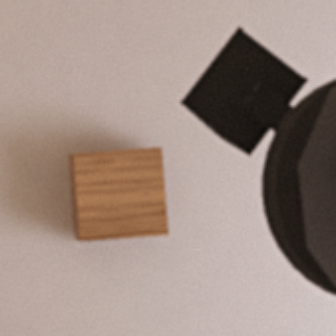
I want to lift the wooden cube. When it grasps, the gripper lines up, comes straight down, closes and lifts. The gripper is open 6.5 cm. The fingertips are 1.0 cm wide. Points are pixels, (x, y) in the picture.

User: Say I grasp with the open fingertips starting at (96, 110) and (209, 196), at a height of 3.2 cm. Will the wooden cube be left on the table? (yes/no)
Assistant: yes
